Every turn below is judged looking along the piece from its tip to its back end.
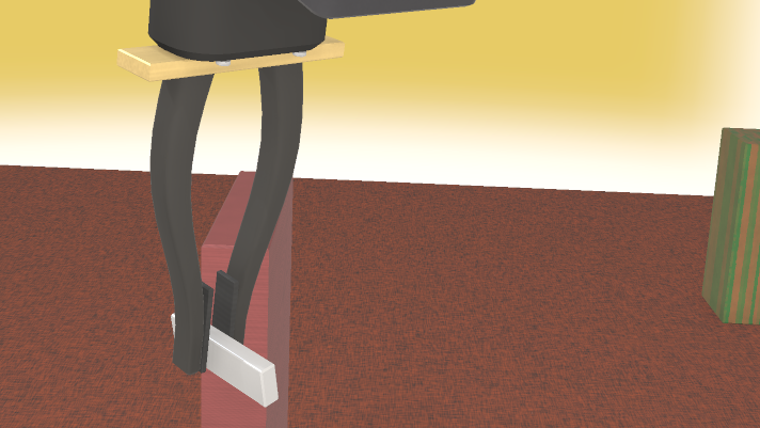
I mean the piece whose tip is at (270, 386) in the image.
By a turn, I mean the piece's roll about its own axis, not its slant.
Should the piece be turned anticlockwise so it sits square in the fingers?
no
